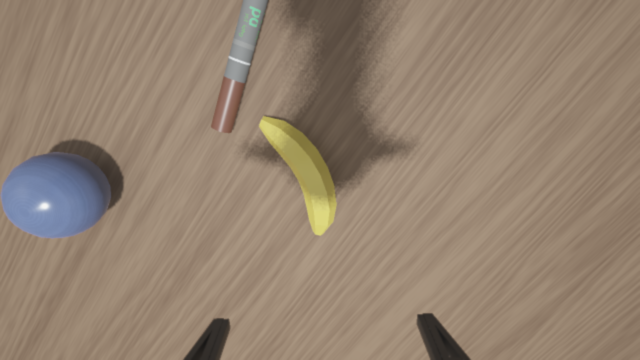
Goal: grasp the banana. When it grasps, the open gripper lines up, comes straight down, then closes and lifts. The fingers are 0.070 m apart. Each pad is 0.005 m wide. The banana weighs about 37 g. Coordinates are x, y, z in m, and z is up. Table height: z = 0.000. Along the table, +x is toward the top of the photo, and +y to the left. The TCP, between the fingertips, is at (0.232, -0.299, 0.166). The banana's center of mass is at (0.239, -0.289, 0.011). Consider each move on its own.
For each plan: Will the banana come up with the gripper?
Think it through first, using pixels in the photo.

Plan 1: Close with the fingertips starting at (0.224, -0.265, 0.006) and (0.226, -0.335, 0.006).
Open fingertips: (280, 190) and (362, 188)
Their height above the table: 0.006 m
Way in: clear.
The fingers overlap it by 0.017 m from their tips.
Width at the pads: 0.027 m
Once gripped, the pads press on it about 15° from head-on.
Weight: about 37 g
Center of mass: (307, 175), 0.015 m horizontally from the middle of where it's gripped
The pads can hold that.
Answer: Yes.

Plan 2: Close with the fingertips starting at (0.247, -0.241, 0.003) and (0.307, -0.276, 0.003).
Open fingertips: (250, 163) and (291, 87)
Their height above the table: 0.003 m
Way in: clear.
The fingers overlap it by 0.013 m from their tips.
Width at the pads: 0.016 m
Once gripped, the pads press on it about 20° from head-on.
Weight: about 37 g
Center of mass: (307, 175), 0.048 m horizontally from the middle of where it's gripped
The pads can hold that.
Answer: Yes.
